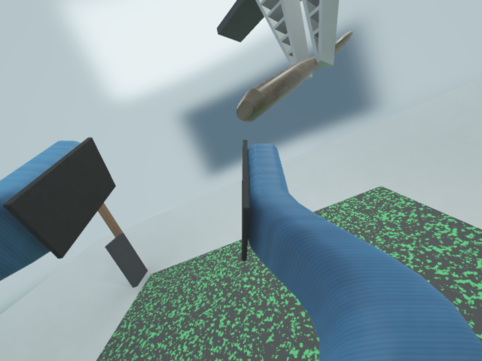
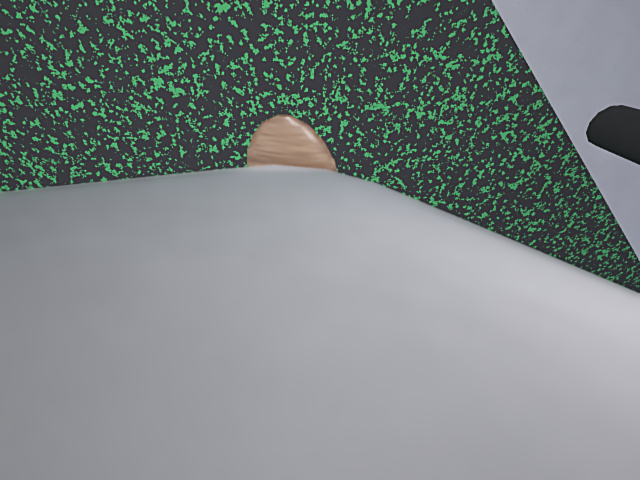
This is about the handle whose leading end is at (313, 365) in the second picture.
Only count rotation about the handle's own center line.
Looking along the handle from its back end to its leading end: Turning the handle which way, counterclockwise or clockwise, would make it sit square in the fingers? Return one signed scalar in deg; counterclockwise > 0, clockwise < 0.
16
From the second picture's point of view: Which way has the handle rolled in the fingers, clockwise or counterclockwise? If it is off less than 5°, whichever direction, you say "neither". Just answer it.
clockwise
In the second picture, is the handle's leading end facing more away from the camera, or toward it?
away
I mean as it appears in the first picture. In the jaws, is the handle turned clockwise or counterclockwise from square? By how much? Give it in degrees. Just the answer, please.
counterclockwise, 16°
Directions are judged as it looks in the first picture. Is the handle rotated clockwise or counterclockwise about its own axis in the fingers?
counterclockwise
